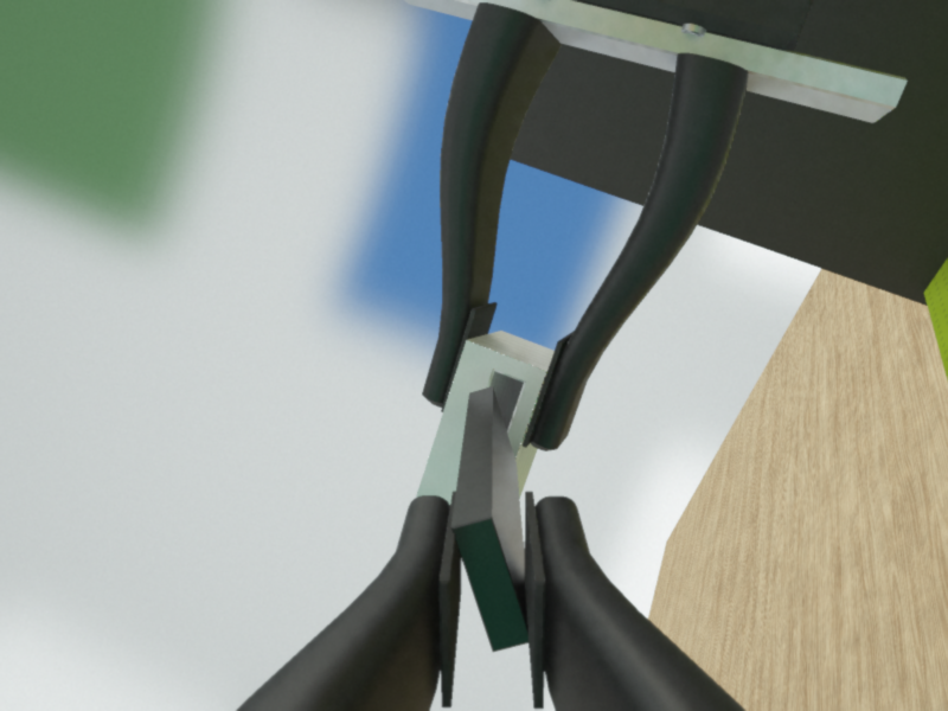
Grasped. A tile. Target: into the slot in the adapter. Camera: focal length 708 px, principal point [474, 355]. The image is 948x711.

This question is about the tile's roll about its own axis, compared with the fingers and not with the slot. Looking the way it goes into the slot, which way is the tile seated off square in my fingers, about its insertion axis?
Counterclockwise
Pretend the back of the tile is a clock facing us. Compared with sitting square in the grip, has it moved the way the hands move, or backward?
It has moved backward, 16.5°.
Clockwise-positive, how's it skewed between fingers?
-16.5°
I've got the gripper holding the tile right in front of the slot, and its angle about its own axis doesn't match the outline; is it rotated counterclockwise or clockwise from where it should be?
It's rotated 34.8° counterclockwise from where it should be.
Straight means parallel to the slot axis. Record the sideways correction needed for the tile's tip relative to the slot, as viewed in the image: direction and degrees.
Right, 16.8°
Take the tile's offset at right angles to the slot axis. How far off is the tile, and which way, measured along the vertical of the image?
1.8 mm toward the bottom
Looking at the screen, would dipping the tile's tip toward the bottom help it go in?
Yes
